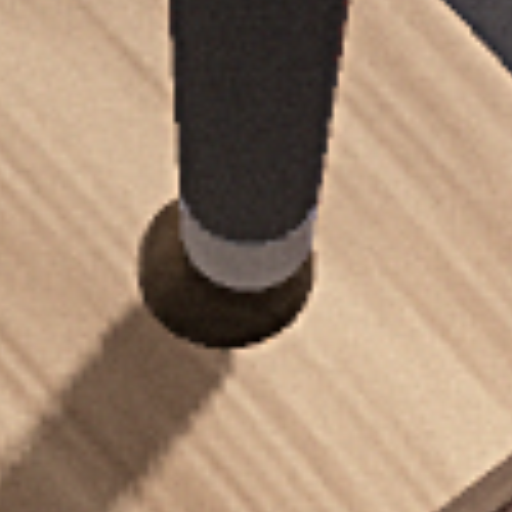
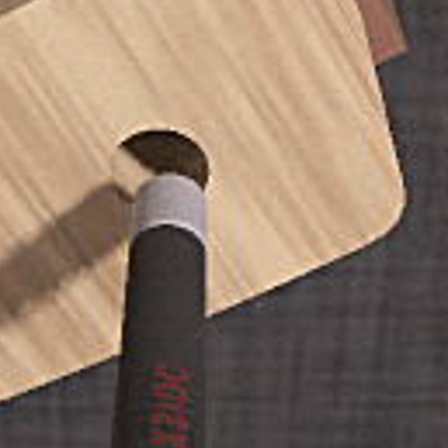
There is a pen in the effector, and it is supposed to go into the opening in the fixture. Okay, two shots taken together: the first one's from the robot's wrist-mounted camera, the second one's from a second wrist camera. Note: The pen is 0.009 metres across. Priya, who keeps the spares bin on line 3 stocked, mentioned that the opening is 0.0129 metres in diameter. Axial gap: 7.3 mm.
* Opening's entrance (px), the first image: (225, 266)
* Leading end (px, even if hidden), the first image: (247, 232)
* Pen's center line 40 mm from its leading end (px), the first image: (257, 18)
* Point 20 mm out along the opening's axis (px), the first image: (228, 181)
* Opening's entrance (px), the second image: (159, 171)
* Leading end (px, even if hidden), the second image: (169, 200)
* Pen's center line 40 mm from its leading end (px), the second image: (160, 406)
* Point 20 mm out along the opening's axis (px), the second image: (155, 258)
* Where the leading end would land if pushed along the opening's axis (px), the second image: (170, 170)
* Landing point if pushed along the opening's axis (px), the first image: (245, 260)
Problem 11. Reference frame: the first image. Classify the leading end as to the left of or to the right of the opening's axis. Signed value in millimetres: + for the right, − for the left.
1.4
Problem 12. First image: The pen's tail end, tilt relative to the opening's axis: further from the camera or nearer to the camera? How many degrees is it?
Nearer, 0.2°
